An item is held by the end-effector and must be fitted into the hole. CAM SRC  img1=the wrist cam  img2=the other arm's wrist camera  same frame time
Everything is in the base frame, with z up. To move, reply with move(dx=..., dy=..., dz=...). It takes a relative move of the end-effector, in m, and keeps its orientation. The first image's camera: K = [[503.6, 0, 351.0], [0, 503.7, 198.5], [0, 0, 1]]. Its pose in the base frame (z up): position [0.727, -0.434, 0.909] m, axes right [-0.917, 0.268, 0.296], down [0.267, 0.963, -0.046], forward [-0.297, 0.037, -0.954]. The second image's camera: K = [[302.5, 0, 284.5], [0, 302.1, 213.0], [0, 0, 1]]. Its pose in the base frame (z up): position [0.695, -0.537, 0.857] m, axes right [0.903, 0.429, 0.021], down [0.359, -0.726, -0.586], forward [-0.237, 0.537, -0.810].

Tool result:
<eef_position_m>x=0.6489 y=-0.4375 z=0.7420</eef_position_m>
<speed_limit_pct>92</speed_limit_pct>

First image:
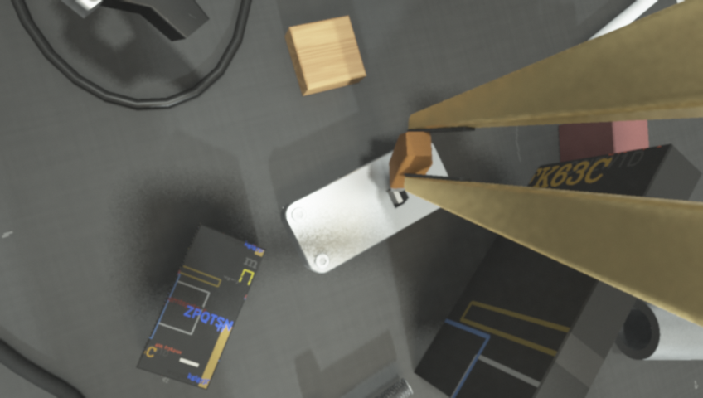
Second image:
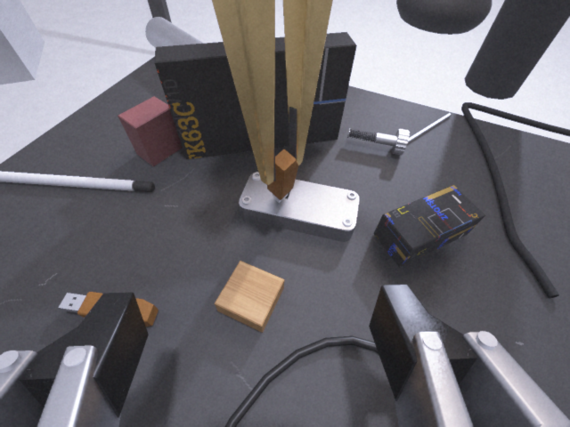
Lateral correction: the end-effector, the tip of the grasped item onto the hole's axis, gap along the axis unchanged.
move(dx=0.0004, dy=0.0055, dz=0.0000)
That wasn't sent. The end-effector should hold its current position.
move(dx=0.0000, dy=0.0000, dz=0.0000)
